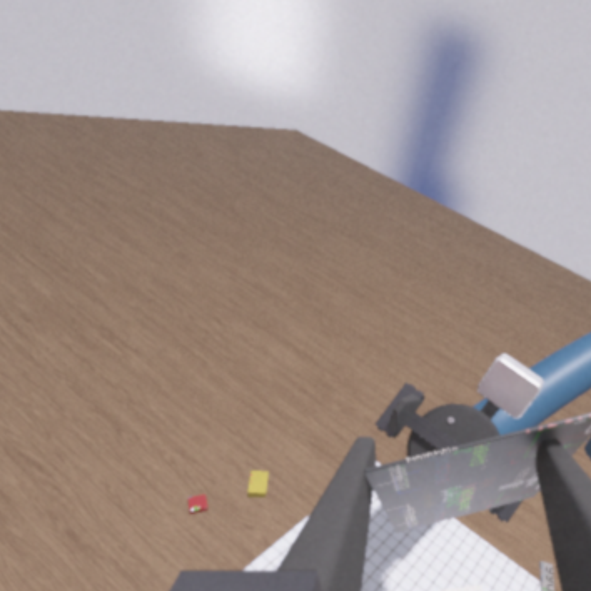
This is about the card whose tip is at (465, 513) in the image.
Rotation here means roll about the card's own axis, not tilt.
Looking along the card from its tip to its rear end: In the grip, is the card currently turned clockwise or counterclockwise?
clockwise
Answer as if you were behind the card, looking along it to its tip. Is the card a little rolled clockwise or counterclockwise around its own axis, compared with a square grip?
counterclockwise
